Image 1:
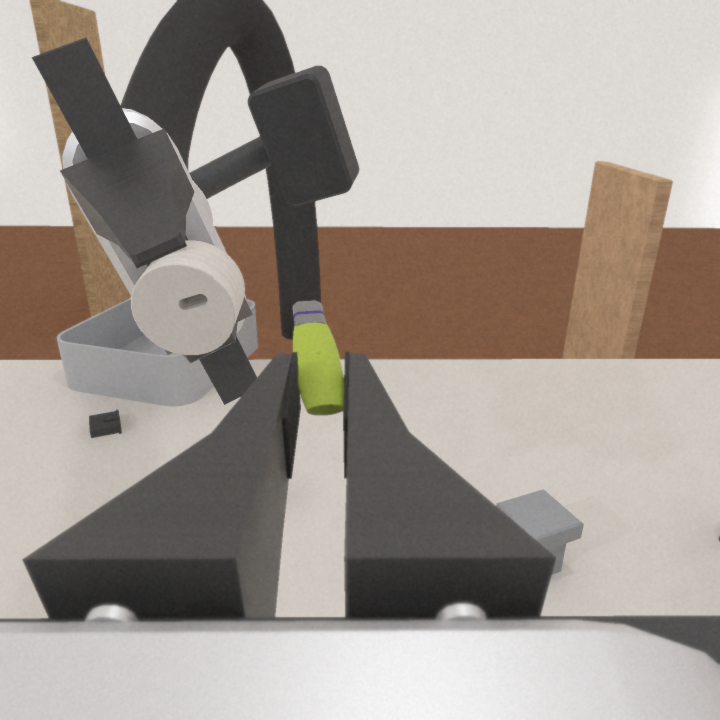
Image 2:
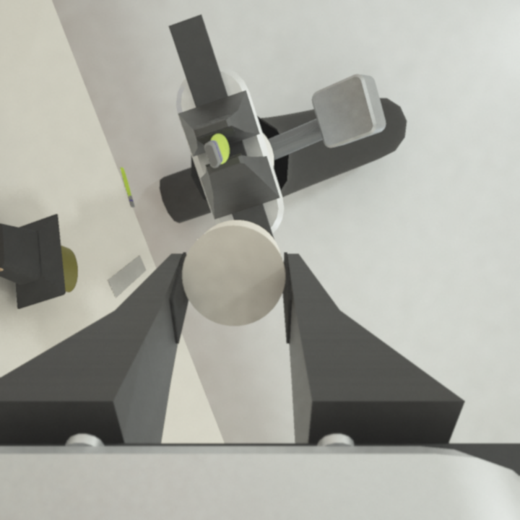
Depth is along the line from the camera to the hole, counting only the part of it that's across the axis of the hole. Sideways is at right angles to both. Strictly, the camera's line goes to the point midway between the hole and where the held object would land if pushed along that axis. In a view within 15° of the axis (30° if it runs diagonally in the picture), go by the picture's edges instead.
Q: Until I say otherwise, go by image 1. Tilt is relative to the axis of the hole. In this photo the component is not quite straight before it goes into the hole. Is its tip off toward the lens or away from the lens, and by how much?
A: Away from the lens, 6°
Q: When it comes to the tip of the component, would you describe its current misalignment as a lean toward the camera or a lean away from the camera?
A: Away
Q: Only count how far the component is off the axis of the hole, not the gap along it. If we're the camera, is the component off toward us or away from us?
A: toward us
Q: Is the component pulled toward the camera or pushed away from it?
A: pulled
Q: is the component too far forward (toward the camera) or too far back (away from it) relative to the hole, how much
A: too far forward, 10.8 mm
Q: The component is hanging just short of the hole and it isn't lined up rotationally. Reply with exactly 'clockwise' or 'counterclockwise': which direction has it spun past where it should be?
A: clockwise
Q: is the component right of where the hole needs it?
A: yes
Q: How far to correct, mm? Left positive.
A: 27.0 mm
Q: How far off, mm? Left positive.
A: -27.0 mm
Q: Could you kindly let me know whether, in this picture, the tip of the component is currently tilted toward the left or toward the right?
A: The tip is tilted toward the left.
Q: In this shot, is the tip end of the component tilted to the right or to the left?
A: It's tilted to the left.
